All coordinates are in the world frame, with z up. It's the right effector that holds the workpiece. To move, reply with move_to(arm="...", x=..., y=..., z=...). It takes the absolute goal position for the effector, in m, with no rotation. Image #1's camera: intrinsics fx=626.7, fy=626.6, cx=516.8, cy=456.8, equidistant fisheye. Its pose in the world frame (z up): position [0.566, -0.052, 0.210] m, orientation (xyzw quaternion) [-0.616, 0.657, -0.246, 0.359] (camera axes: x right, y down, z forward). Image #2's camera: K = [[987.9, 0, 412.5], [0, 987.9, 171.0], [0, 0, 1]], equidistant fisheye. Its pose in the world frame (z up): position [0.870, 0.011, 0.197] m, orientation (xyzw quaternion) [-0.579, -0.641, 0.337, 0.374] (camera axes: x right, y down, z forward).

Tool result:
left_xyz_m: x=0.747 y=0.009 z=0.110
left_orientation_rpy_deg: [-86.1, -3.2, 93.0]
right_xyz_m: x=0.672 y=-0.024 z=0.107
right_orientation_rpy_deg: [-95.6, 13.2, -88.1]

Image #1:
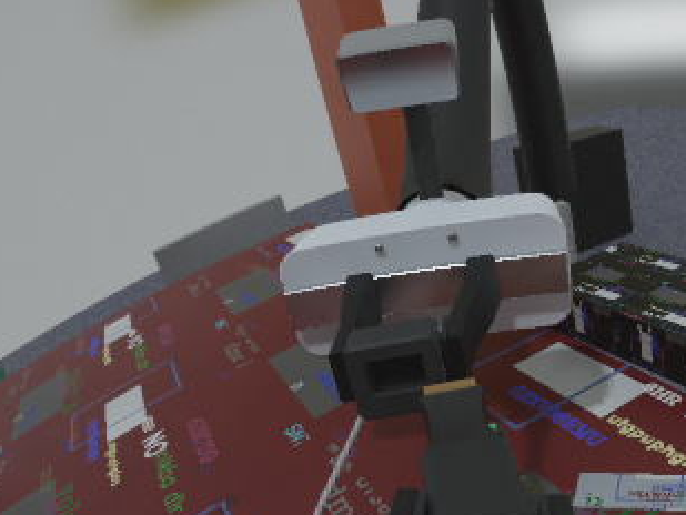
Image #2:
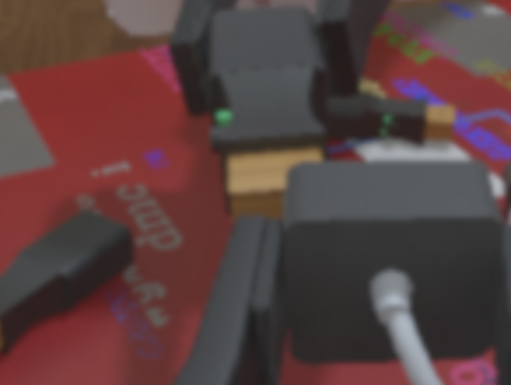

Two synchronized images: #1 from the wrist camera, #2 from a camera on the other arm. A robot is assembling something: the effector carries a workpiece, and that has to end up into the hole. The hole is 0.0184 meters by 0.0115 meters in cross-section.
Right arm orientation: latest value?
[-95.6, 13.2, -88.1]
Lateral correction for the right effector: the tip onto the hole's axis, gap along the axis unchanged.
move_to(arm="right", x=0.670, y=-0.007, z=0.113)
